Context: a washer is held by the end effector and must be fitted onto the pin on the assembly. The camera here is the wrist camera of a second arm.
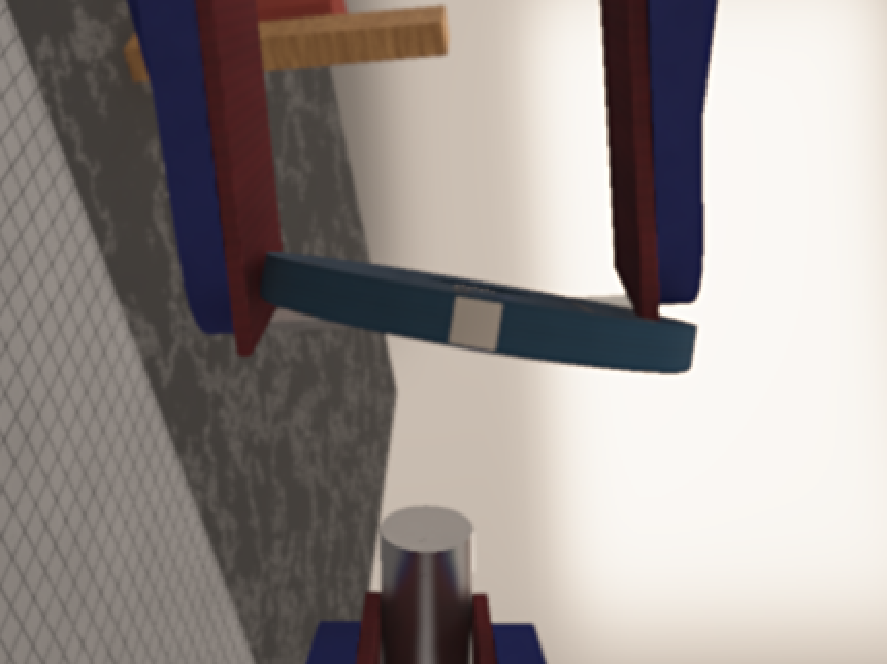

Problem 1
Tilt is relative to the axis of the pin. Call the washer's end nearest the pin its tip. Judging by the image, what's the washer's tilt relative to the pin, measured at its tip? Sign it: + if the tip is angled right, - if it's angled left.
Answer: -9°
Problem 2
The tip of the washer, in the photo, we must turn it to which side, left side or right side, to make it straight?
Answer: right
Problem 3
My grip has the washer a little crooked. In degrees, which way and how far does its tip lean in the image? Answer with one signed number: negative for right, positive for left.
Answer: 9°
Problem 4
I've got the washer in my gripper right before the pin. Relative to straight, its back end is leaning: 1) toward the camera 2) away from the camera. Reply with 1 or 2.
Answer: 2
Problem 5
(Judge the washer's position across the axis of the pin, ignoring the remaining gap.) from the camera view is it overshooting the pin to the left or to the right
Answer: to the right
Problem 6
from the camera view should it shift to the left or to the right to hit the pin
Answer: to the left
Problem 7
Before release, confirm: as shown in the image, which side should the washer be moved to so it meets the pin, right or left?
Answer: Left
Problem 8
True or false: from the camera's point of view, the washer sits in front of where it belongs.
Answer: True
